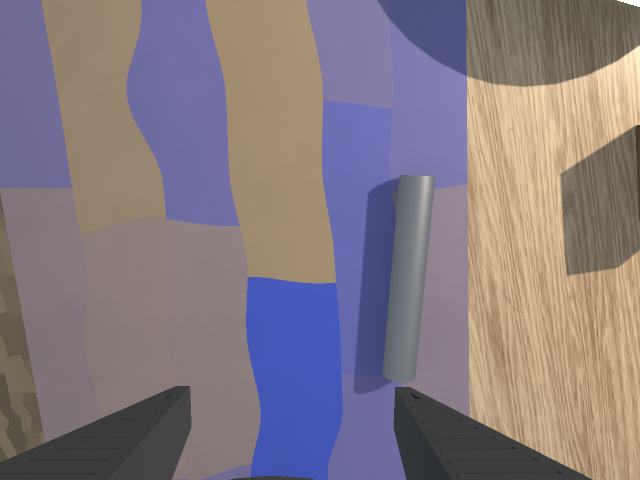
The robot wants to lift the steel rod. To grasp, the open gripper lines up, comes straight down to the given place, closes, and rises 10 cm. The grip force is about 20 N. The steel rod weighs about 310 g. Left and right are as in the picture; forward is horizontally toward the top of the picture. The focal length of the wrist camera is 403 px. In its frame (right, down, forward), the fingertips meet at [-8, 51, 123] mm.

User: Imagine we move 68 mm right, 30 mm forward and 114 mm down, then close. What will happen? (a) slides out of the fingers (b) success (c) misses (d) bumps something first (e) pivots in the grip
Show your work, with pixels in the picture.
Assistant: Open fingertips: [365, 246] and [471, 247]
Their height above the table: 17 mm
Way in: clear.
The fingers overlap it by 3 mm from their tips.
They meet a corner or a slope.
That's too steep for friction to hold.
Answer: a

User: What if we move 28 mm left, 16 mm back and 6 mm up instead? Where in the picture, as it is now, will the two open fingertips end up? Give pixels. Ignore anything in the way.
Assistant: [91, 469] and [303, 469]

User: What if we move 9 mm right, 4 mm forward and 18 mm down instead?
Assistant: [232, 366] and [409, 366]

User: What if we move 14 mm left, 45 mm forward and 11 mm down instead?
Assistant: [149, 255] and [347, 257]

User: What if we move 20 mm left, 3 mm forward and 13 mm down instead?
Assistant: [142, 378] and [328, 379]
